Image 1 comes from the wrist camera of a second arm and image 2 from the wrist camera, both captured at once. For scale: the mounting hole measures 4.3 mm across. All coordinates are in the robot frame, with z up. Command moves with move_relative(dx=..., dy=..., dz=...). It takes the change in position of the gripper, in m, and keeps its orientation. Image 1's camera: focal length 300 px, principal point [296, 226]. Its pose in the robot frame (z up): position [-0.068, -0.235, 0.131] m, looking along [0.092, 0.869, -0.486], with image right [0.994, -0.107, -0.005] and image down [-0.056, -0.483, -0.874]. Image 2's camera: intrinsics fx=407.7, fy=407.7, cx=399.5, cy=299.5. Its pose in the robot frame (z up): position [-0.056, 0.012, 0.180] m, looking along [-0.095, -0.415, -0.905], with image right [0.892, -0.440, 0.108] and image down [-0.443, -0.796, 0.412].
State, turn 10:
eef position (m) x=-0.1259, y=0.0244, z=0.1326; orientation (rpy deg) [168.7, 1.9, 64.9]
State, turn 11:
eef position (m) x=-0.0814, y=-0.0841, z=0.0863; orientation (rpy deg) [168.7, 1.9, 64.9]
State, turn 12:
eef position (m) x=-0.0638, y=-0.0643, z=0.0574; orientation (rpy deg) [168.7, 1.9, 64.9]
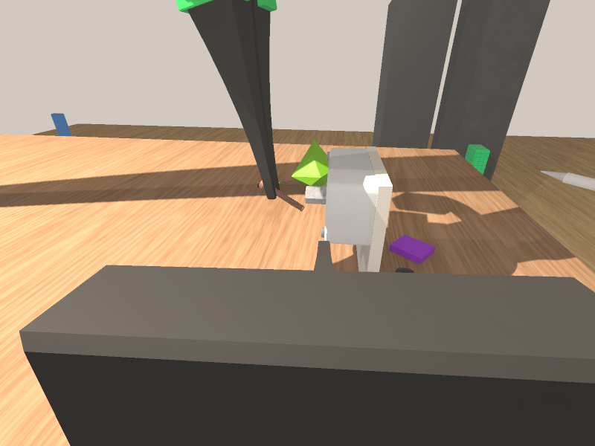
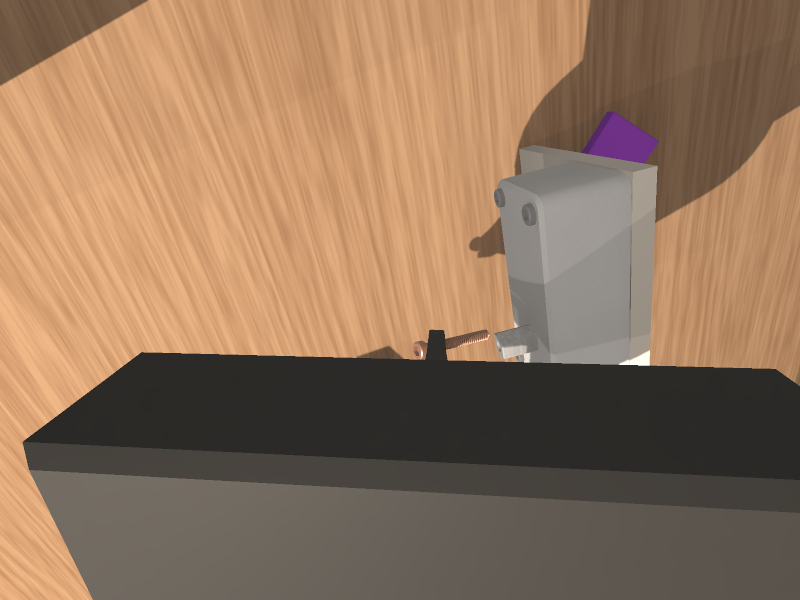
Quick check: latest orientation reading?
[168.7, 1.9, 64.9]
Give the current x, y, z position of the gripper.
x=-0.0638, y=-0.0643, z=0.0574
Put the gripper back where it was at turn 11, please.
move_relative(dx=-0.0176, dy=-0.0198, dz=0.0289)
